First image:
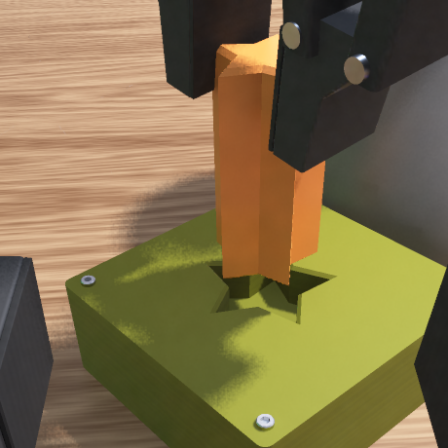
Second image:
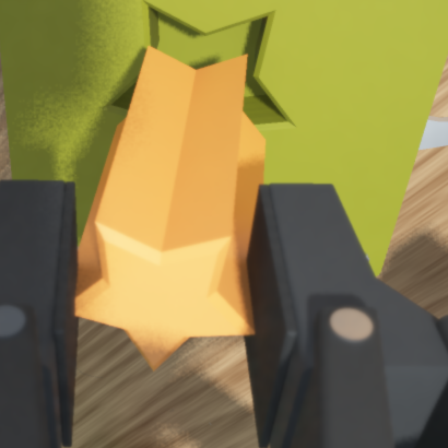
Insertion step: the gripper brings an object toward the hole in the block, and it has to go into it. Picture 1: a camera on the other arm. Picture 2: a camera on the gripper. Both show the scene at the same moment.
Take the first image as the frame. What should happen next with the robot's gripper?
It's lined up and straight, so slide it straight in.
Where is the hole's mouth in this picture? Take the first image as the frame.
(265, 281)
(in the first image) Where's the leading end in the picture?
(263, 259)
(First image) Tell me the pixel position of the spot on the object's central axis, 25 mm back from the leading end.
(265, 176)
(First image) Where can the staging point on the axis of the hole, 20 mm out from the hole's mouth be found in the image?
(266, 220)
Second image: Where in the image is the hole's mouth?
(200, 89)
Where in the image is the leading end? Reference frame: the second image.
(193, 107)
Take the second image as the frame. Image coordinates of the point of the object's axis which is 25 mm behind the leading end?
(179, 182)
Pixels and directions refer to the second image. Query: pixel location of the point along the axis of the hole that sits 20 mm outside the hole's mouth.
(191, 143)
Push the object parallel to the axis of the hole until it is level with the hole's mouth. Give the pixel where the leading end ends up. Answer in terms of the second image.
(196, 89)
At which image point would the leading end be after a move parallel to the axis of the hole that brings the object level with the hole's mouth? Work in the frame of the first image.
(262, 280)
